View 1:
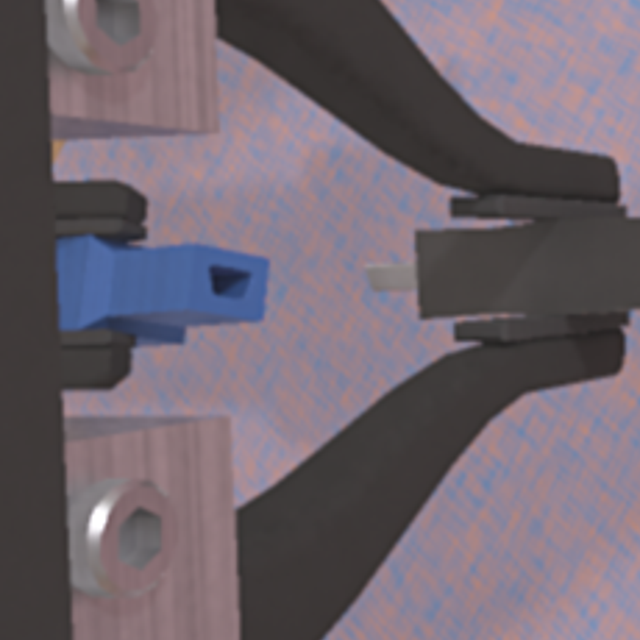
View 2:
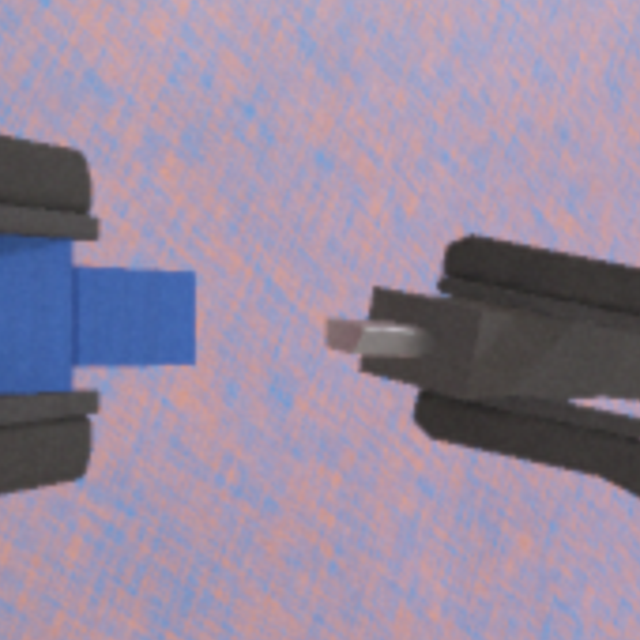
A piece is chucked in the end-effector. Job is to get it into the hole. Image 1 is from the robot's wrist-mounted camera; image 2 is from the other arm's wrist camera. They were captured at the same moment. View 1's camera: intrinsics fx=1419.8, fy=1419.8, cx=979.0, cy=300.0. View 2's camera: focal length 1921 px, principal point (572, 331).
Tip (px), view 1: (384, 277)
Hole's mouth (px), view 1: (230, 283)
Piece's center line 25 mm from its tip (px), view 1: (592, 266)
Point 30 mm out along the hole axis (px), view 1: (457, 262)
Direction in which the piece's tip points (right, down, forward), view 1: [-0.88, 0.03, 0.47]
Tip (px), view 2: (342, 336)
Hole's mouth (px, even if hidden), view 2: (148, 318)
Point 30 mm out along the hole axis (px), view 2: (382, 323)
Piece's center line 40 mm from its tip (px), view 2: (586, 352)
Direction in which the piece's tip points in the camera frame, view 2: [-0.50, -0.04, -0.87]
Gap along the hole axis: 22.4 mm
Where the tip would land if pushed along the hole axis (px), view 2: (161, 334)
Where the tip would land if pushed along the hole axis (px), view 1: (218, 292)
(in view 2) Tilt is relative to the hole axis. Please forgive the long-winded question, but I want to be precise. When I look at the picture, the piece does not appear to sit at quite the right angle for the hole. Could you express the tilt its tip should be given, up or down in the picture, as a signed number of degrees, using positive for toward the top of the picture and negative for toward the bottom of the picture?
-2°
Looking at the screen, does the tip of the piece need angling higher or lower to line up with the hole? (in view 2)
Lower
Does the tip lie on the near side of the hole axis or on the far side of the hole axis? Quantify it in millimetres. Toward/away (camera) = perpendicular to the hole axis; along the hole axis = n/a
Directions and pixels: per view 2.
Near side, 1.2 mm
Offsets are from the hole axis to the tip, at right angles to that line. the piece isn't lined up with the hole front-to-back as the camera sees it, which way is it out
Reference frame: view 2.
forward, toward the camera
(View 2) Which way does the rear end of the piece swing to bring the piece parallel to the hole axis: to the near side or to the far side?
Far side
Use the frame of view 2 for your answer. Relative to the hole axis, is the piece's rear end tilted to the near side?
Yes
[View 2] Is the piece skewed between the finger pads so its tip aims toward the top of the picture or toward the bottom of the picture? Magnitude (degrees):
Down, 1°
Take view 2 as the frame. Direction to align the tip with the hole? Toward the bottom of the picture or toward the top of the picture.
Up
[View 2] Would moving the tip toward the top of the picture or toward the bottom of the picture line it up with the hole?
Up
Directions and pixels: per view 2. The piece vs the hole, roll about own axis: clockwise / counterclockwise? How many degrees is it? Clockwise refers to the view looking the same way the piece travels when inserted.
Counterclockwise, 11°
